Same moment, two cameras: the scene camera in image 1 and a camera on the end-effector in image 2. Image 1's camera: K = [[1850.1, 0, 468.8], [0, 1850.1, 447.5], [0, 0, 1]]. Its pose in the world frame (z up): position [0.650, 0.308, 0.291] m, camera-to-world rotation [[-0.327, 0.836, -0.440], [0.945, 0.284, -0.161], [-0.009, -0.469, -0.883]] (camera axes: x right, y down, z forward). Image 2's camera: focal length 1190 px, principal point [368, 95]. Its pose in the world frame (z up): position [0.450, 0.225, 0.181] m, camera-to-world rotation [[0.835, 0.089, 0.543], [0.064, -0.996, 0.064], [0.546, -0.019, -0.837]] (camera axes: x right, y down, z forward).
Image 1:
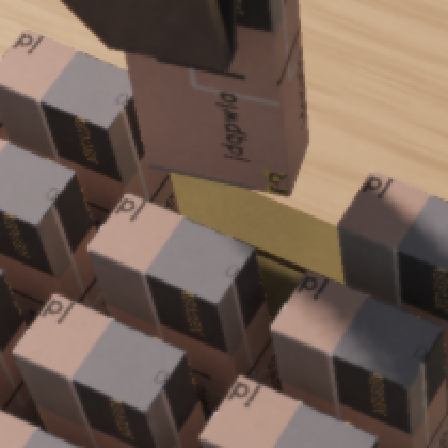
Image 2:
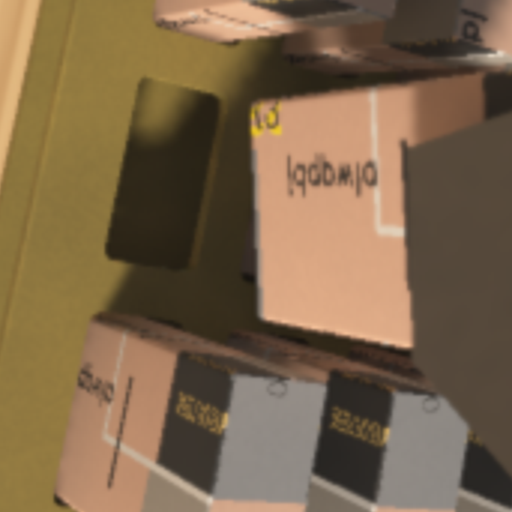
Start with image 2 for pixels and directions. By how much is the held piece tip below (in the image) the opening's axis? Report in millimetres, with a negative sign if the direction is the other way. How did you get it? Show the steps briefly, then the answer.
Tip at [301, 206], opening at [168, 174]
Gap along the axis ≈ 34.0 mm
Pushed straight in, it lands at [164, 190]
Its miss has a component of 15.9 px toward the bottom of the picture
Scale that way ≈ 8.12 px/mm
Offset = 15.9 / 8.12 = 2.0 mm
Answer: 2.0
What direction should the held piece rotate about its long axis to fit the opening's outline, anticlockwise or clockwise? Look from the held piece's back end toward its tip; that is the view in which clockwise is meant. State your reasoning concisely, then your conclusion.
Across its tip, its midline runs from [297, 100] to [306, 313]
Matched to the opening, that would run from [318, 103] to [284, 313]
So it's rolled about 13° anticlockwise
Answer: clockwise
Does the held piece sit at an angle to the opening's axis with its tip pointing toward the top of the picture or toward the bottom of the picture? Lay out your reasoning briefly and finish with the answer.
Tip at [301, 206]
10 mm back along its center line: [356, 208]
If it were straight, that would be at [355, 213]
The difference has a component of 4.8 px toward the top of the picture
At about 10.84 px/mm, that's 4.8 / 10.84 = 0.4 mm
Its back end leans asin(0.4 / 10) = 2° that way, so its tip points toward the bottom of the picture
Answer: down
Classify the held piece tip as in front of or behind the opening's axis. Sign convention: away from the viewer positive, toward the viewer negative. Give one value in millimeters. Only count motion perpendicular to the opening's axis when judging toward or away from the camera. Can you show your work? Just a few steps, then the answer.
Image 2: tip at [301, 206], opening at [168, 174]
Image 1: tip at [229, 153], opening at [266, 288]
Let g be the gap along the axis, d the offset away from image 2's camera, and s the offset downward in image 2
s ≈ 2.0 mm
In image 2 it looks 13.4 mm out along the axis: 0.4 g + 0.92 d - 0.01 s = 13.4
In image 1 it looks 19.9 mm out along the axis: 0.55 g - 0.69 d + 0.47 s = 19.9
Solving: g = 34.1 mm, d = -0.3 mm
Answer: -0.3
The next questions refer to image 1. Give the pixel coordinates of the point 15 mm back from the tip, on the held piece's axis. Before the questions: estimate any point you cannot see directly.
[219, 88]
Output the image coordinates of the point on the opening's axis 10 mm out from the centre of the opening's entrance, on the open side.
[259, 253]
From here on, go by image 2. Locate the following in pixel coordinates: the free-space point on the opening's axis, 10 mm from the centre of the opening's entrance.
[203, 177]
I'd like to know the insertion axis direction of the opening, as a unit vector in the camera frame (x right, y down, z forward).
[-0.55, 0.02, 0.84]
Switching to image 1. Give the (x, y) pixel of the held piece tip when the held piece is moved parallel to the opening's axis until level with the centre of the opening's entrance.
[255, 283]
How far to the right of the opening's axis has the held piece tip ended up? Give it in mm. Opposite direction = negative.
-1.5
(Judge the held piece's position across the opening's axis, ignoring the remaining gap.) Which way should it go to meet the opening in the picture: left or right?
Right
